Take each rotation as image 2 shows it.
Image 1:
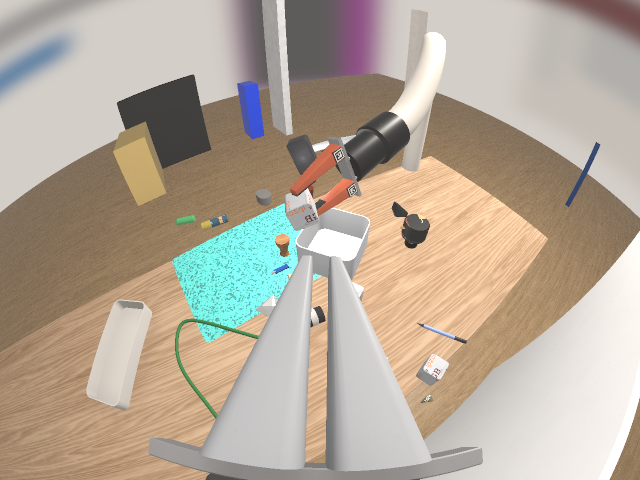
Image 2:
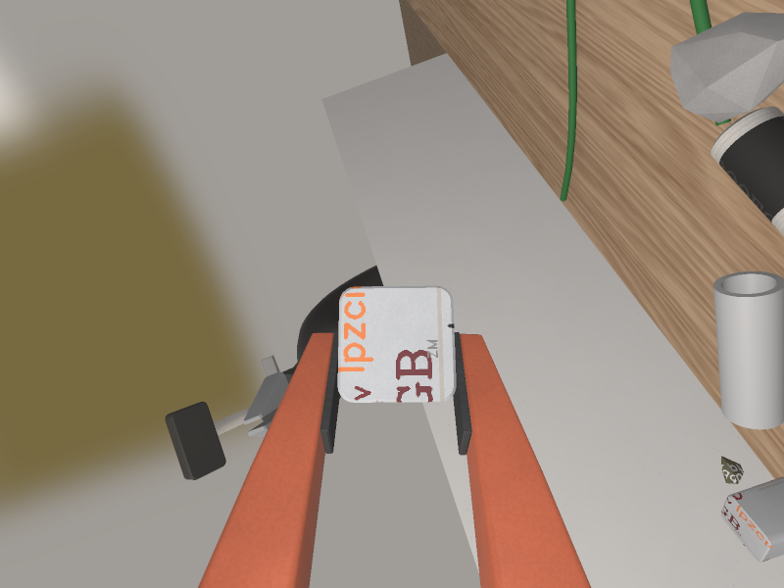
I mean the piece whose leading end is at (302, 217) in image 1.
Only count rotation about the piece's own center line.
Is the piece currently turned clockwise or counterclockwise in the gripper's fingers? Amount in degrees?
counterclockwise, 1°
